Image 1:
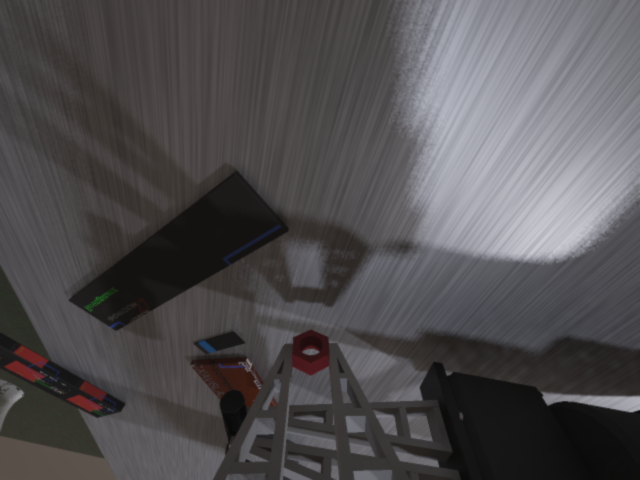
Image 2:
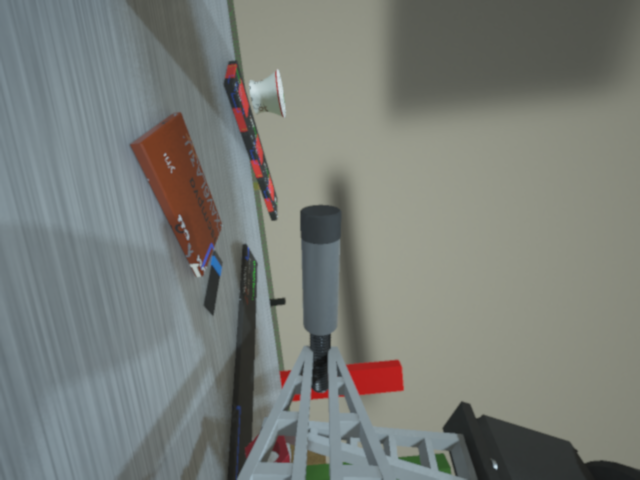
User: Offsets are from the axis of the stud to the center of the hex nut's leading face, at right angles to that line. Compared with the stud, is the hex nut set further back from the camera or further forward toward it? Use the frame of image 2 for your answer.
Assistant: Further forward

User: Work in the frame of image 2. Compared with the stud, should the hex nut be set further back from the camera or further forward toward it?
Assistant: Further back

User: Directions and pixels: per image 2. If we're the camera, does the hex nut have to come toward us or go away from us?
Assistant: away from us

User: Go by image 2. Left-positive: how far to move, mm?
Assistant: -24.6 mm

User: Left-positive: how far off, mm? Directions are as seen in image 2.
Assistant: 24.6 mm
